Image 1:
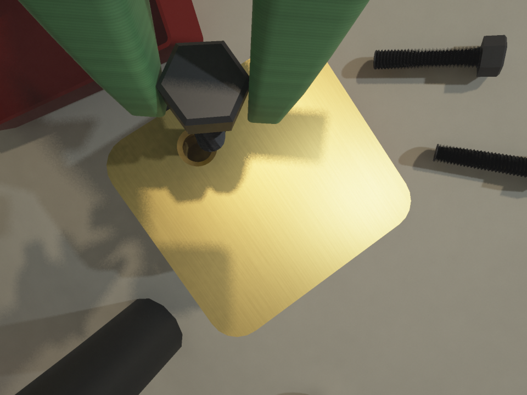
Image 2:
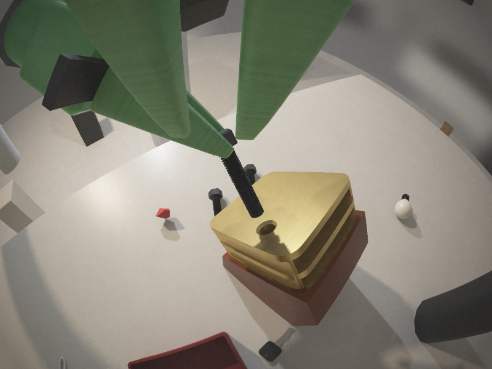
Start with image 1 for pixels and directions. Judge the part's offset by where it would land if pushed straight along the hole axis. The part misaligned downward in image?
No
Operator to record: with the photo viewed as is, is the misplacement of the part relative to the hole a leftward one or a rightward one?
Rightward
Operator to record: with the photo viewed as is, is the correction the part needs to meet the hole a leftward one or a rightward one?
Leftward
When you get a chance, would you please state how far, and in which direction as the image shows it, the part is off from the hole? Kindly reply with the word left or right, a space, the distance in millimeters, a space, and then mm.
right 5.1 mm
